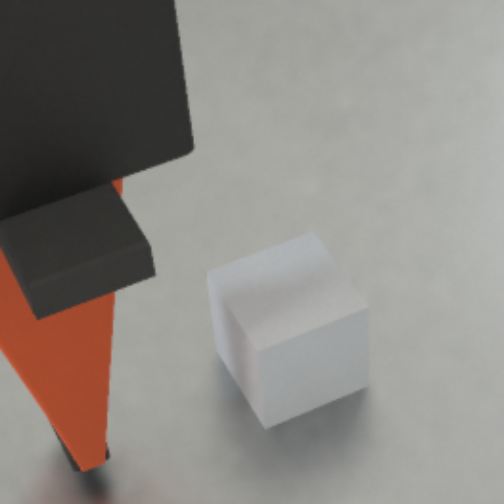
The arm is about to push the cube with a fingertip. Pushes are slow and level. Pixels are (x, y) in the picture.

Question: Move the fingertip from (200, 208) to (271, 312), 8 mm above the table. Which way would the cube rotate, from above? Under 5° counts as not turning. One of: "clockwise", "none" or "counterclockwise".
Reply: none

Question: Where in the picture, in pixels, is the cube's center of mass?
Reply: (289, 330)
